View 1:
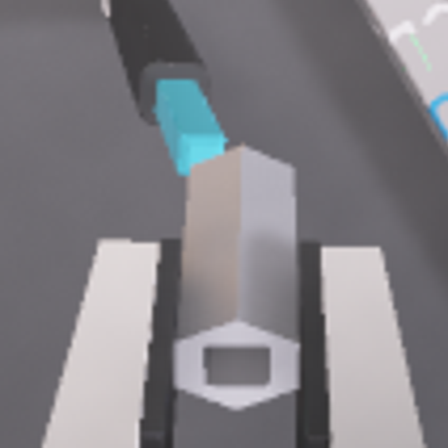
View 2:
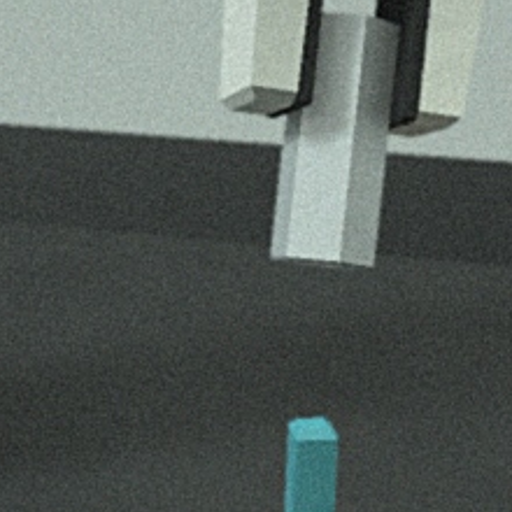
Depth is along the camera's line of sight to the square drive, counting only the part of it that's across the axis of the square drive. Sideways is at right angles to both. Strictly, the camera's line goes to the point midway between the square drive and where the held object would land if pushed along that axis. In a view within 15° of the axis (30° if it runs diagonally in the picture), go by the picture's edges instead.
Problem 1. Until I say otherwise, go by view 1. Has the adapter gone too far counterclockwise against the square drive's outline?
Yes
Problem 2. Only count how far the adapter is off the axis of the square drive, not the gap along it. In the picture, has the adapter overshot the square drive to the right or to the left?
It has overshot to the right.
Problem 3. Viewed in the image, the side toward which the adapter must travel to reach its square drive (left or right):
Left
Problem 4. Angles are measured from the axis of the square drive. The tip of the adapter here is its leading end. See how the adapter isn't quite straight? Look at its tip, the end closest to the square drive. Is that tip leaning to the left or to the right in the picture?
Right
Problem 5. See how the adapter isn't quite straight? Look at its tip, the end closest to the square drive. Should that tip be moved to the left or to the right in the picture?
Left
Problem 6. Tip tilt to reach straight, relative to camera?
14° away from the camera.
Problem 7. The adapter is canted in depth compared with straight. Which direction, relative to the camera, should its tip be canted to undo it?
Away from the camera
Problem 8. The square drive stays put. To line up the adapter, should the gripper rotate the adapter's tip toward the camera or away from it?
Rotate the tip 14° away from the camera.
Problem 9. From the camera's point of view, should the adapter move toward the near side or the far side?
Toward the far side.
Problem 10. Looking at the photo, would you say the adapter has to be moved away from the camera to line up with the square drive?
Yes
